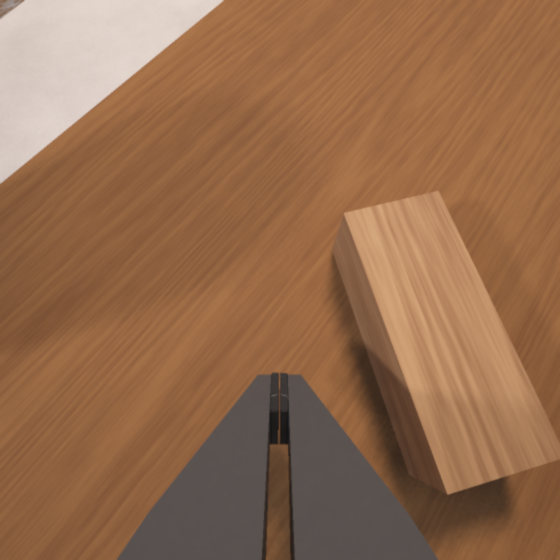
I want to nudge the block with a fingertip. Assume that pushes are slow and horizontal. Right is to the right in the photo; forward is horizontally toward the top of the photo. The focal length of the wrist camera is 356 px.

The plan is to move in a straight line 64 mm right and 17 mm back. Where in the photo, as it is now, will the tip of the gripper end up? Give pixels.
[513, 454]

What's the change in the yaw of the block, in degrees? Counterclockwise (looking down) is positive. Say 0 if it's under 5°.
29

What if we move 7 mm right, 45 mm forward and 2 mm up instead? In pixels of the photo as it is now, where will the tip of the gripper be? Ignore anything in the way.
[301, 243]

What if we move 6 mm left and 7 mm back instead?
[257, 413]

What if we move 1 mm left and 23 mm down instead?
[277, 391]
